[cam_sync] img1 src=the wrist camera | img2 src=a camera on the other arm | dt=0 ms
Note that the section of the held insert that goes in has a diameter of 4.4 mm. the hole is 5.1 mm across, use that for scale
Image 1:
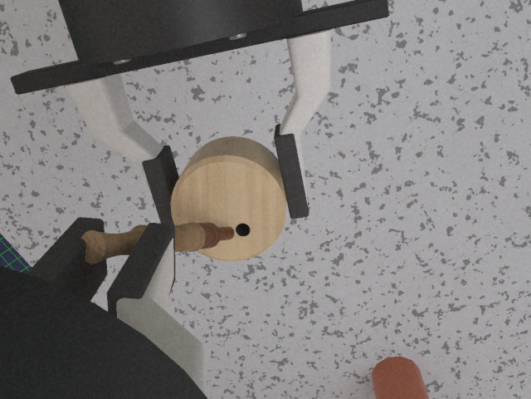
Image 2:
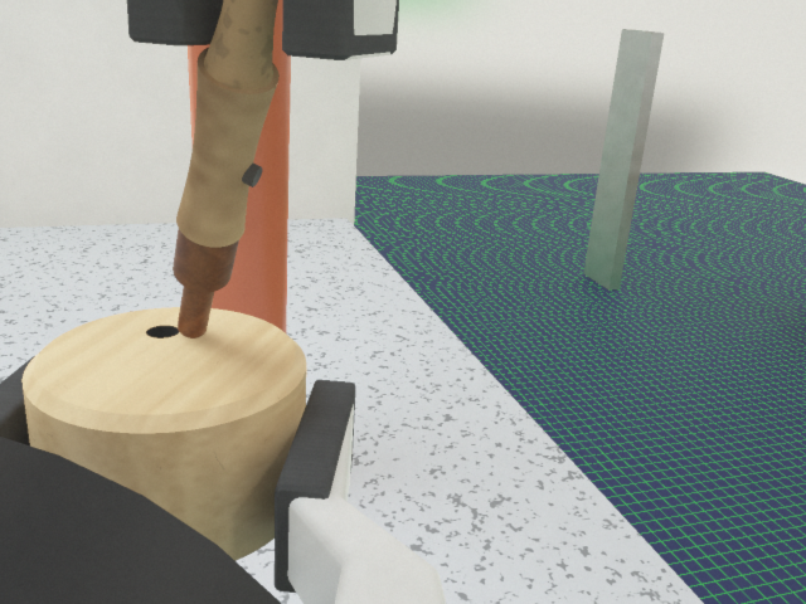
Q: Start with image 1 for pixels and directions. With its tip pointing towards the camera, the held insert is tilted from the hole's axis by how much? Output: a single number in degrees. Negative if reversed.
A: -18

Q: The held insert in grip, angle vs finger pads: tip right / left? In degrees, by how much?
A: 22° right

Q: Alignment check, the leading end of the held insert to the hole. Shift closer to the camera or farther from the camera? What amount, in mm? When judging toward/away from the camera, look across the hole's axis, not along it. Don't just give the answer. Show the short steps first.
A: Image 1: tip at (229, 233), hole at (242, 229)
Image 2: tip at (192, 327), hole at (162, 331)
Let g be the gap along the axis, d the offset away from image 1's camera, and s the offset to the right in image 1
s ≈ -4.3 mm
In image 1 it looks 2.0 mm out along the axis: 0.45 g + 0.89 d + 0.02 s = 2.0
In image 2 it looks 0.4 mm out along the axis: 0.92 g + 0.28 d + 0.28 s = 0.4
Solving: g = 1.2 mm, d = 1.7 mm
So: 1.7 mm closer
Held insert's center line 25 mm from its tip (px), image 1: (189, 237)
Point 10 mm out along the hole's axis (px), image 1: (240, 243)
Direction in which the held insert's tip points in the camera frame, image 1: [0.40, 0.01, 0.92]
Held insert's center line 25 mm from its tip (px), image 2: (212, 212)
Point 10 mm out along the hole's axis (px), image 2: (159, 270)
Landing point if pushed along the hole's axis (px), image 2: (192, 334)
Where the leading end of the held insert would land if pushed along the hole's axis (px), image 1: (229, 231)

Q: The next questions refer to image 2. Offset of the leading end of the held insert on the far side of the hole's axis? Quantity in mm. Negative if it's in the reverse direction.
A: -1.8

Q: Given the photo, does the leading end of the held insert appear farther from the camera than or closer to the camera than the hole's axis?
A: Closer

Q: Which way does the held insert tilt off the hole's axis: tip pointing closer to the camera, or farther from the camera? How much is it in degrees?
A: 30° farther

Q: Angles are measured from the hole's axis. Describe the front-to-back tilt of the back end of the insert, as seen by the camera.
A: Leaning toward the camera
